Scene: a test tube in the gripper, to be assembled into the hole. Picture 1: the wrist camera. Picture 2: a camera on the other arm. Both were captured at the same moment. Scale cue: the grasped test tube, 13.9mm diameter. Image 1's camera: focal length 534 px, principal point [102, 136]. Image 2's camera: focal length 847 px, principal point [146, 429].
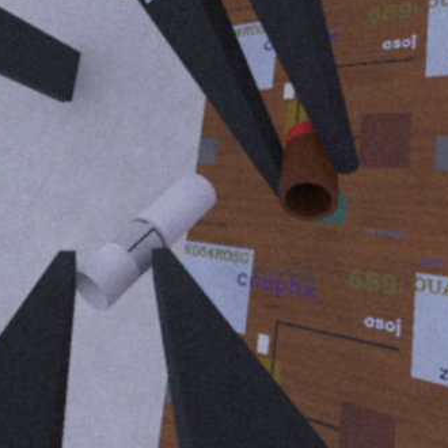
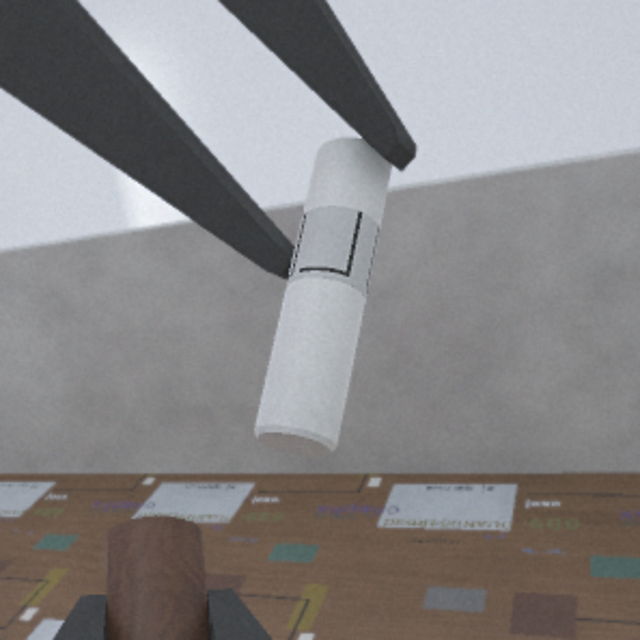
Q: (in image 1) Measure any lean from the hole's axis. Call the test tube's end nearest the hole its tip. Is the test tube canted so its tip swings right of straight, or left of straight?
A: Right
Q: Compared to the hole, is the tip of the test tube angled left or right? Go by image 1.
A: Right.
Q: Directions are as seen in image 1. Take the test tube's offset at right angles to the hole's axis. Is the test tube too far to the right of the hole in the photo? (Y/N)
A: N
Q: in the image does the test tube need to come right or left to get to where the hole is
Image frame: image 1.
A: right
